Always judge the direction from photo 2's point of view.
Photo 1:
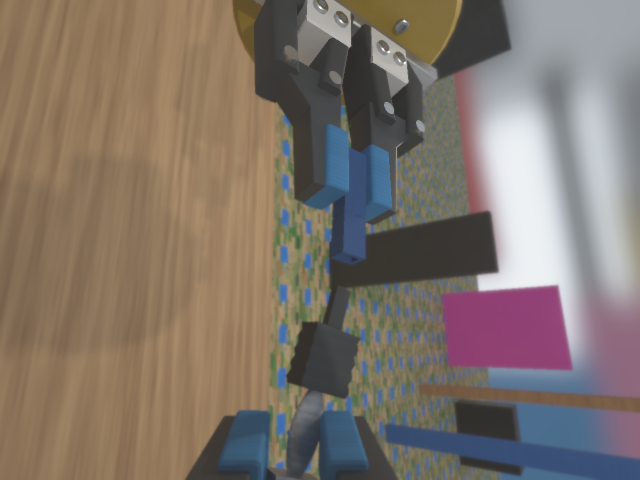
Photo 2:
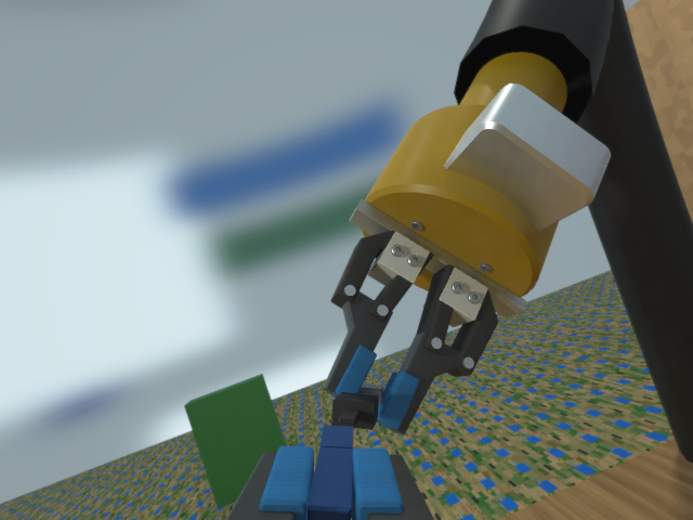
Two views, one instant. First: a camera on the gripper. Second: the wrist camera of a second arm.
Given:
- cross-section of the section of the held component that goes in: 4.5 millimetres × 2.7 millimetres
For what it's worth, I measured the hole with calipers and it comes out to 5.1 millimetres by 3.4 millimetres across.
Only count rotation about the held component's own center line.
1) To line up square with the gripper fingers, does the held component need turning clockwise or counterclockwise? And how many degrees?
29° clockwise
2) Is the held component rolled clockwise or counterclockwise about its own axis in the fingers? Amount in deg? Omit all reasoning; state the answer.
29° counterclockwise
